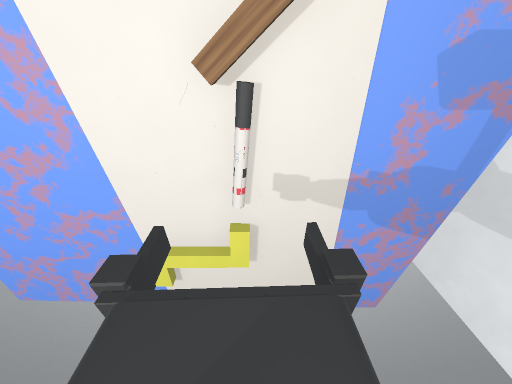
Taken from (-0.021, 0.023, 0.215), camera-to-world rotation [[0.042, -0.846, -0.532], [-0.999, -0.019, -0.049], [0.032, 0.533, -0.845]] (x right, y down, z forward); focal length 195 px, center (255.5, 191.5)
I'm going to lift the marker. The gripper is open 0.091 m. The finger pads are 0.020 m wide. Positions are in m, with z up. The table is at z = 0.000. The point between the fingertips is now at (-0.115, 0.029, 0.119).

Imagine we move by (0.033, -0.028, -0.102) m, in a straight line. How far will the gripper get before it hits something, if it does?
All the way

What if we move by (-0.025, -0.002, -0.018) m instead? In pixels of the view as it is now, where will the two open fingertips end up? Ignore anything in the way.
(185, 242) and (296, 239)

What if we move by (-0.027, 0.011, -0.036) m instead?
(175, 228) and (277, 225)

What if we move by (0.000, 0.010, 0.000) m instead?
(152, 235) and (289, 232)

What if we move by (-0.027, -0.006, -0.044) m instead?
(197, 223) and (295, 220)

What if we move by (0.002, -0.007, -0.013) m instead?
(184, 220) and (310, 217)

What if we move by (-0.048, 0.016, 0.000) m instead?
(159, 279) and (274, 276)

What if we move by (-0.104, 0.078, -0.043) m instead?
(128, 275) and (210, 273)
